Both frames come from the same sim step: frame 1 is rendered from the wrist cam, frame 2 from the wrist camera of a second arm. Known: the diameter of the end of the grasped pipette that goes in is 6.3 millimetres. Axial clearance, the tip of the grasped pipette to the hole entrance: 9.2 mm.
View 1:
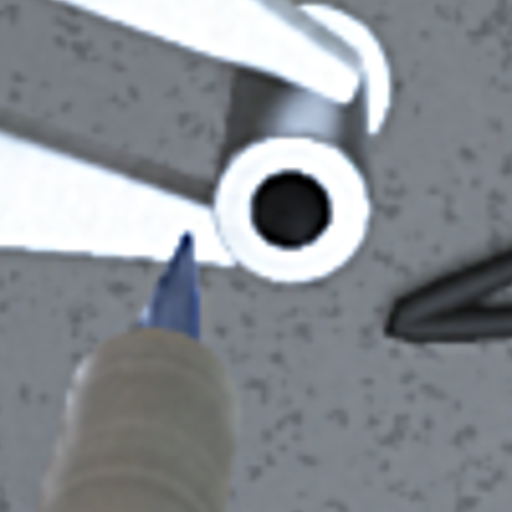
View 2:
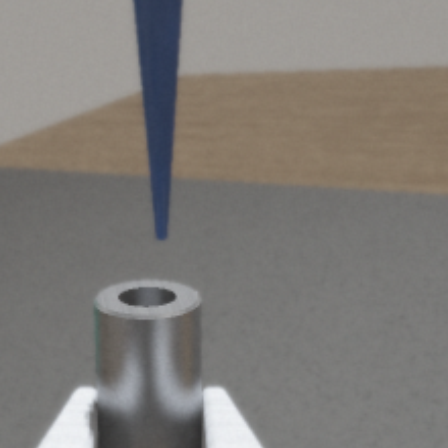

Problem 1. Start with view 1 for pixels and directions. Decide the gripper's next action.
Move the grasped pipette 7.4 mm to the right. Then push it straight in.

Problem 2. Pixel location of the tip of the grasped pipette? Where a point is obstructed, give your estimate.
[187, 238]

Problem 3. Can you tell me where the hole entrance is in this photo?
[290, 210]

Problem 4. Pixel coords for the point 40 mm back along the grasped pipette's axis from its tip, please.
[146, 445]

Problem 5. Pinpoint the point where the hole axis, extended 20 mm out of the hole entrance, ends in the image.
[282, 296]

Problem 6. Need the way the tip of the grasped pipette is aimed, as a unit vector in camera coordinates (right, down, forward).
[0.09, -0.35, 0.93]

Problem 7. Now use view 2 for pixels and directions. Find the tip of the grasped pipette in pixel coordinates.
[161, 238]

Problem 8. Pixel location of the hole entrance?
[147, 296]

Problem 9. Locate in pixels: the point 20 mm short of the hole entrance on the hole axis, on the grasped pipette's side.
[143, 124]

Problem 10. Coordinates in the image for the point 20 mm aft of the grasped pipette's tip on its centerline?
[158, 48]

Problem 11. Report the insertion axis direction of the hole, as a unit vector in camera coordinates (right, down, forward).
[0.02, 0.96, 0.29]

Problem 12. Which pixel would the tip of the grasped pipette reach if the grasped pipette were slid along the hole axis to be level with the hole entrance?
[162, 319]

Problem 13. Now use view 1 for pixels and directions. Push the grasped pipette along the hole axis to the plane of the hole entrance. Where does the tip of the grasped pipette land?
[194, 201]

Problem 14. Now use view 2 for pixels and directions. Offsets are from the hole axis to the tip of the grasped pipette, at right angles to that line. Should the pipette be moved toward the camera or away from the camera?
away from the camera

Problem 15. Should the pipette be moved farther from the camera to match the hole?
Yes
